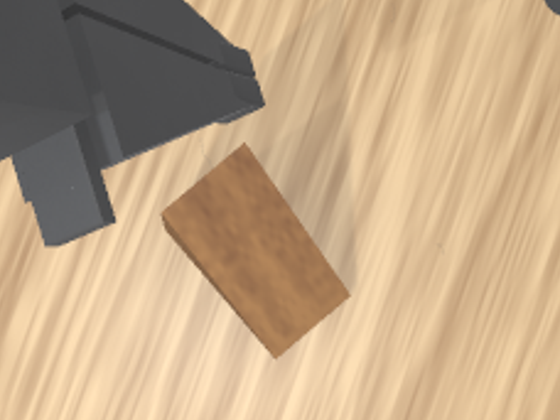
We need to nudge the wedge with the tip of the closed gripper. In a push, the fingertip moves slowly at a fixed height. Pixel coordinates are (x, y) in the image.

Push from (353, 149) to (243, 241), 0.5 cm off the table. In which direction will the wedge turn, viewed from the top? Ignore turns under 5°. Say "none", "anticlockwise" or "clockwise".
none
